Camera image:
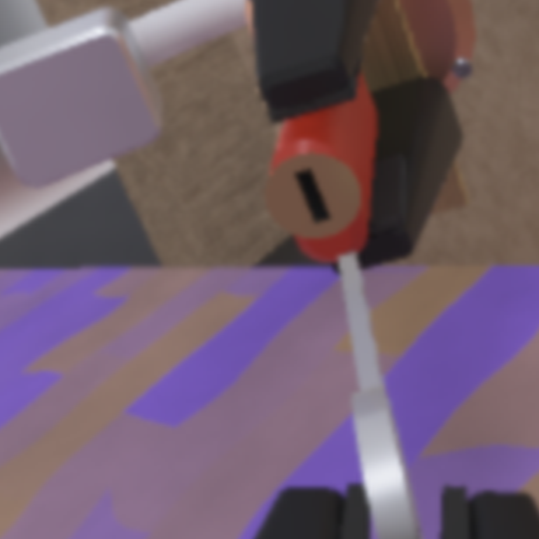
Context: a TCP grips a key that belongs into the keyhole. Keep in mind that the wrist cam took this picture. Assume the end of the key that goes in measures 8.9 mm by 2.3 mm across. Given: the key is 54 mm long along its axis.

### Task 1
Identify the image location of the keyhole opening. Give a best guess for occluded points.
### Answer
[312, 196]
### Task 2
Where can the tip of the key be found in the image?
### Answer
[351, 271]
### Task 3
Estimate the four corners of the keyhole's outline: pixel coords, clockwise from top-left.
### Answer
[293, 172], [311, 167], [331, 218], [314, 223]
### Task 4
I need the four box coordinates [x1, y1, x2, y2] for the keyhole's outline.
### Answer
[293, 167, 331, 223]
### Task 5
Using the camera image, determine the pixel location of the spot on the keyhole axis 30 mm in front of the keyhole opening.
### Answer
[287, 322]
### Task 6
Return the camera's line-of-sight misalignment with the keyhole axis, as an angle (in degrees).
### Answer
31.1 deg
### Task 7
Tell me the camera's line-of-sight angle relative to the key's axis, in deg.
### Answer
30.9 deg
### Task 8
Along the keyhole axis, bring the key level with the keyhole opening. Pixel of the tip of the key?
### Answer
[356, 224]
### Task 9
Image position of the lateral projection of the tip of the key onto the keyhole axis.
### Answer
[303, 241]
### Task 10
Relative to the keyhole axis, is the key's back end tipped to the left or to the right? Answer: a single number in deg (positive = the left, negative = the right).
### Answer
-8.6
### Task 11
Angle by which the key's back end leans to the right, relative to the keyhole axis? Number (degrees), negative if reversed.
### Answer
8.6
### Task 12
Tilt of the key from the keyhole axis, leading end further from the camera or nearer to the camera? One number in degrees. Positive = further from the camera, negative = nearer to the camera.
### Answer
5.6
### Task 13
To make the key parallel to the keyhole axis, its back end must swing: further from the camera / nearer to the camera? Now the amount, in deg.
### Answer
further, 5.6 deg
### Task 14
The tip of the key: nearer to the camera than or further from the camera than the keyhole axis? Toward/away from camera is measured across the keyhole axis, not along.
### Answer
further
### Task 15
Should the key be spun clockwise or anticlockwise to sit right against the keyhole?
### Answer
anticlockwise
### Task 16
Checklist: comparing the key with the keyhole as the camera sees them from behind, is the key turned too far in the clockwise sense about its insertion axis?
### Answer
Yes
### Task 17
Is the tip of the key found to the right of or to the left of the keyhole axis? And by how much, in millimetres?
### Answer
right, 7 mm
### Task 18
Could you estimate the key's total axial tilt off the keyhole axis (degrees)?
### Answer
10.3 deg
